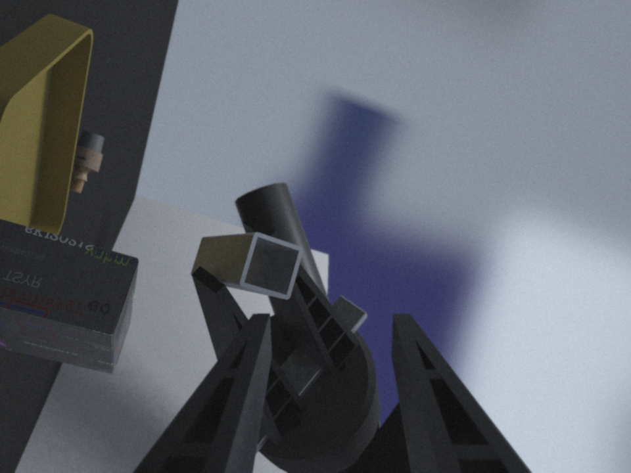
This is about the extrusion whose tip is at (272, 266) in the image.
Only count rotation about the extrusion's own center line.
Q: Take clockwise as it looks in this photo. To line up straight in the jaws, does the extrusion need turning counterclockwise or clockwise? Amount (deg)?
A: 28 degrees clockwise
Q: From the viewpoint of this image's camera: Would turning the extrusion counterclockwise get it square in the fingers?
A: No
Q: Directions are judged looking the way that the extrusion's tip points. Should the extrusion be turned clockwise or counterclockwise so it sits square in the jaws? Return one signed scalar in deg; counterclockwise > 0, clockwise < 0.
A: 28
